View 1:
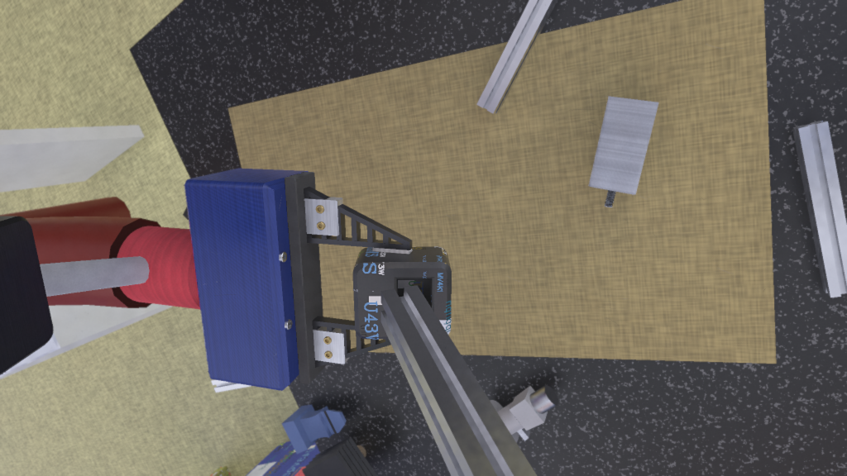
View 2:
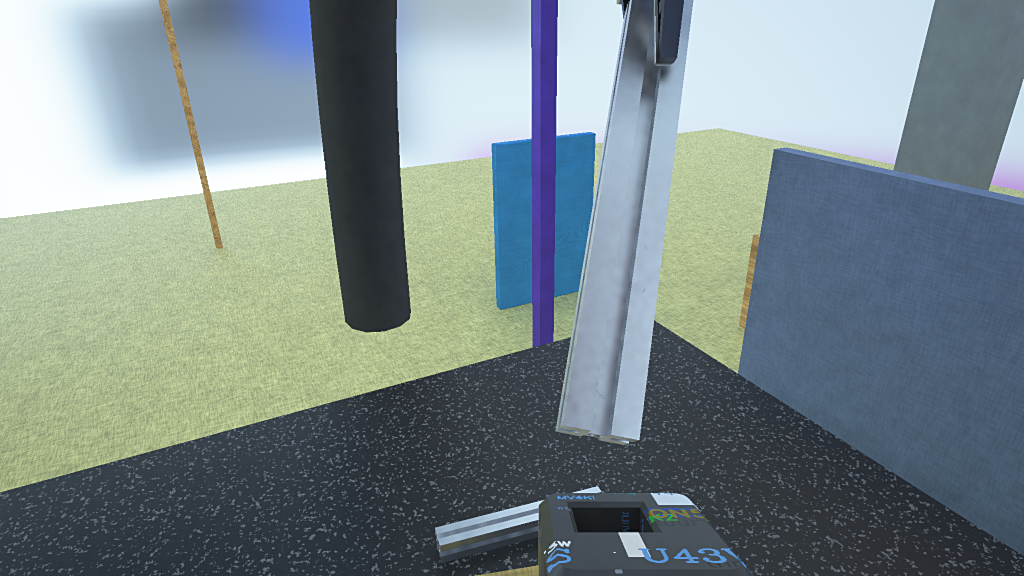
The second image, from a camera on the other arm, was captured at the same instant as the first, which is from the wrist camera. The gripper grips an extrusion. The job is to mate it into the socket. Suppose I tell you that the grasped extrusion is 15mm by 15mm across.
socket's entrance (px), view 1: (414, 296)
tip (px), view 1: (399, 303)
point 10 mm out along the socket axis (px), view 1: (414, 305)
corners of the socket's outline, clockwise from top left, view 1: (396, 279), (432, 279), (432, 312), (396, 312)
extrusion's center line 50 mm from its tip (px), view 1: (444, 388)
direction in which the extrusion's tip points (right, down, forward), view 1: [-0.33, -0.43, 0.84]
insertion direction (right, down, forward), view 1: [-0.02, -0.27, 0.96]
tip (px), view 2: (594, 435)
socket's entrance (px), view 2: (611, 515)
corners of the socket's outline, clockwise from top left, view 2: (571, 502), (639, 502), (656, 530), (578, 530)
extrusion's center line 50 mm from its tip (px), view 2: (626, 216)
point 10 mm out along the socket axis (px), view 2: (611, 469)
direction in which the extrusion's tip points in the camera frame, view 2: [-0.19, 0.93, -0.31]
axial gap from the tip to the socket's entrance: 19 mm
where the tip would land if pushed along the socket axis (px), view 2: (594, 527)
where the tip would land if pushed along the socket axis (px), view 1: (400, 286)

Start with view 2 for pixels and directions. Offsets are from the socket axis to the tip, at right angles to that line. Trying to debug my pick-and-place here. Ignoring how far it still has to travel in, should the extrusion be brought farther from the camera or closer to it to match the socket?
Farther

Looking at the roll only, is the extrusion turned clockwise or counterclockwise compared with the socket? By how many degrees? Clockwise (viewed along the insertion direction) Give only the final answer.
0 degrees

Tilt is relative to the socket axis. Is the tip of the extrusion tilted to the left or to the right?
The tip is tilted to the left.

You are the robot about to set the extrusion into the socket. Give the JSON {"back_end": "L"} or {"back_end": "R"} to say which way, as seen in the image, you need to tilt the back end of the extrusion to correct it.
{"back_end": "L"}

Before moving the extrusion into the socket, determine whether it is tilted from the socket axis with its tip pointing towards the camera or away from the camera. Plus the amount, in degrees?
towards, 20 degrees

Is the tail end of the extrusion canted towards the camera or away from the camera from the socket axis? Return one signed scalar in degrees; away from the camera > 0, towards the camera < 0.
+20

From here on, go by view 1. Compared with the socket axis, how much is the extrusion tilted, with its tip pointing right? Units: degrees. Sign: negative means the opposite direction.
-18

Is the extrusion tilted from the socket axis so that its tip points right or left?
left

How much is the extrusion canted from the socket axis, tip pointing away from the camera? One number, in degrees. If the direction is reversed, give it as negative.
-11

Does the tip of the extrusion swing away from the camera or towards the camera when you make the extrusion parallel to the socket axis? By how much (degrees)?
away, 11 degrees
